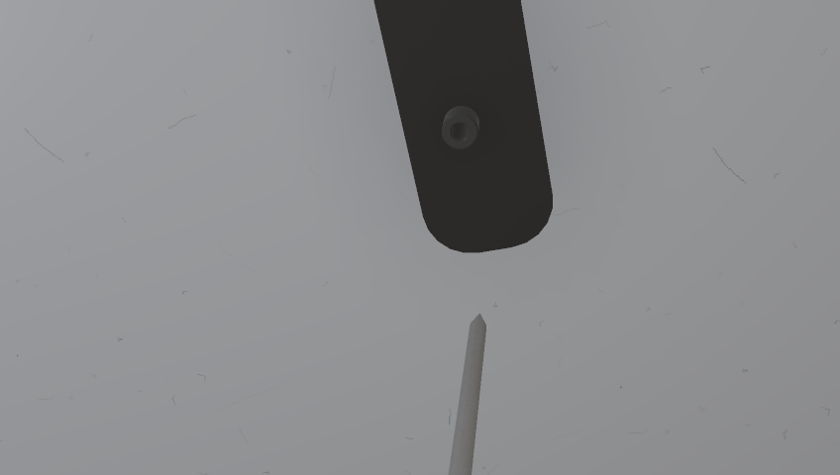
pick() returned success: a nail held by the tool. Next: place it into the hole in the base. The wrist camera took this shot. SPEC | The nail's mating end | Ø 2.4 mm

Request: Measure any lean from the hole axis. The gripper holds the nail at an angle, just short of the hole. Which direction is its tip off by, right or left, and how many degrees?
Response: Right, 2 degrees
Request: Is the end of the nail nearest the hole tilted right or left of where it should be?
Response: right
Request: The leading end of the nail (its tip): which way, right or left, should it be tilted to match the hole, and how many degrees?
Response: Left, 2°
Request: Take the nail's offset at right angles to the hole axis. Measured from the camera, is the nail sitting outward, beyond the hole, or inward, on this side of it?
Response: Outward
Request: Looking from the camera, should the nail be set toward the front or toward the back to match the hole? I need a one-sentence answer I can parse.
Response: It should be set toward the front.
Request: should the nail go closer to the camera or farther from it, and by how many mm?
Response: closer to the camera, 7.5 mm
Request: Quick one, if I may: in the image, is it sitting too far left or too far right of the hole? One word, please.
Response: right
